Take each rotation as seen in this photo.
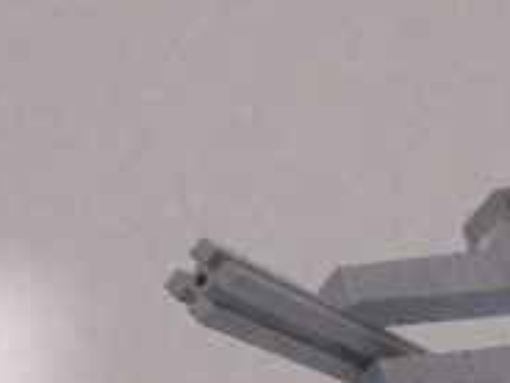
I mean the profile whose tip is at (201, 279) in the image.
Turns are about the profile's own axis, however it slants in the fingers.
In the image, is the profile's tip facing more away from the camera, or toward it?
toward
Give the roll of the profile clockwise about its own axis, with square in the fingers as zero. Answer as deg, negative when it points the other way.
-22
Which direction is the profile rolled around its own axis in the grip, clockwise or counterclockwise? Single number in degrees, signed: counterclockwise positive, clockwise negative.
22
